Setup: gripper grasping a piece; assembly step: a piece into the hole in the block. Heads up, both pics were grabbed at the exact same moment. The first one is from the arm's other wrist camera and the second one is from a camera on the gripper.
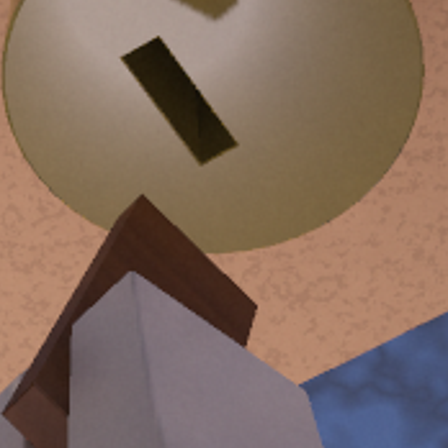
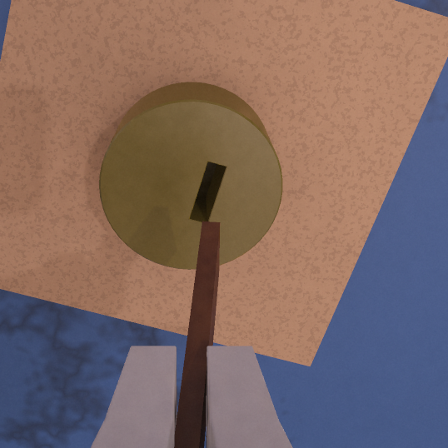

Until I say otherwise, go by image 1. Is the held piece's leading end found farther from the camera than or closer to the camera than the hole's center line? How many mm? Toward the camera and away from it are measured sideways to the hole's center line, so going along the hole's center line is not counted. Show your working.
Image 1: tip at (187, 260), hole at (180, 102)
Image 2: tip at (211, 247), hole at (207, 193)
Let g be the gap along the axis, d the offset away from image 1's camera, and s the offset to the right in image 1
s ≈ 0.0 mm
In image 1 it looks 16.6 mm out along the axis: 0.53 g + 0.85 d = 16.6
In image 2 it looks 12.2 mm out along the axis: 0.4 g - 0.59 d - 0.7 s = 12.2
Solving: g = 30.9 mm, d = 0.3 mm
Final answer: 0.3 mm farther
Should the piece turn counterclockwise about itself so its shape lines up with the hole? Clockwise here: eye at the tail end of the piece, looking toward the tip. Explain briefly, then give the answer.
Across its tip, its midline runs from (130, 205) to (245, 317)
Matched to the hole, that would run from (147, 192) to (228, 330)
So it's rolled about 16° counterclockwise
Final answer: no
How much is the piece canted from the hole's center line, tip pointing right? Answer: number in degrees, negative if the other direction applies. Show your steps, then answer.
Tip at (187, 260)
10 mm back along its center line: (172, 295)
If it were straight, that would be at (190, 323)
The difference has a component of 16.6 px left
At about 10.0 px/mm, that's 16.6 / 10.0 = 1.7 mm
Its tail end leans asin(1.7 / 10) = 10° that way, so its tip points right
Final answer: 10
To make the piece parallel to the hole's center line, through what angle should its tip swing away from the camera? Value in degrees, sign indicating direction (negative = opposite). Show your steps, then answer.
Tip at (187, 260)
10 mm back along its center line: (172, 295)
If it were straight, that would be at (190, 323)
The difference has a component of 24.7 px closer to the camera
At about 8.11 px/mm, that's 24.7 / 8.11 = 3.0 mm
Its tail end leans asin(3.0 / 10) = 17° that way, so its tip points farther from the camera
Final answer: -17
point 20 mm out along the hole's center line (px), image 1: (184, 198)
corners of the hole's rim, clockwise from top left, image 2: (208, 161), (226, 166), (207, 223), (189, 219)
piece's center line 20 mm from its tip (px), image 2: (203, 323)
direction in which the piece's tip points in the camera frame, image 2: [0.11, -0.61, 0.79]
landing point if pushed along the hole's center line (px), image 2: (207, 193)
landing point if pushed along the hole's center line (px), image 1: (179, 102)
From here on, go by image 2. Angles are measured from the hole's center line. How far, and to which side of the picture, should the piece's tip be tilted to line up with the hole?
7° to the left
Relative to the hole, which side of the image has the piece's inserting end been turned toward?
Right
